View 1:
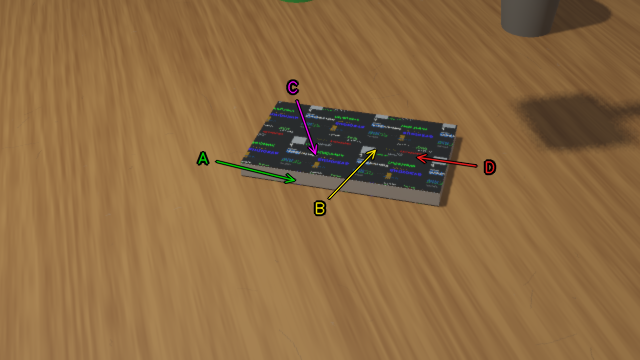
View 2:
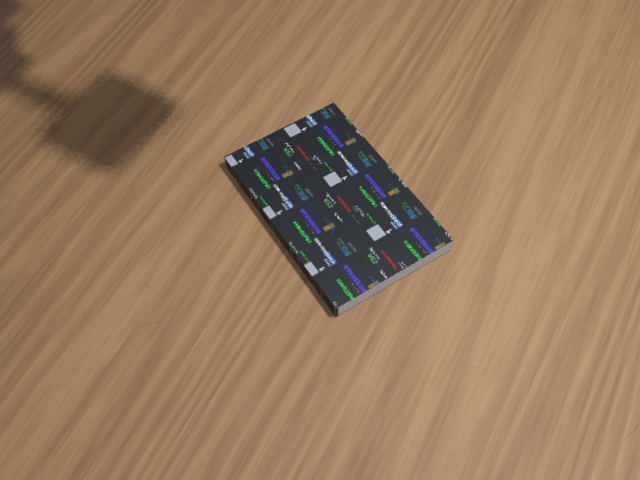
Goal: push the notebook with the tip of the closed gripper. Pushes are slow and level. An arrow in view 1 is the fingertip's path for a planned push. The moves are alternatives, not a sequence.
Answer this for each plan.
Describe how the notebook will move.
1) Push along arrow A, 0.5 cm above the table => It slides, and turns counterclockwise by about 20° (seen from above).
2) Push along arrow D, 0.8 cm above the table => It slides along with almost no turn.
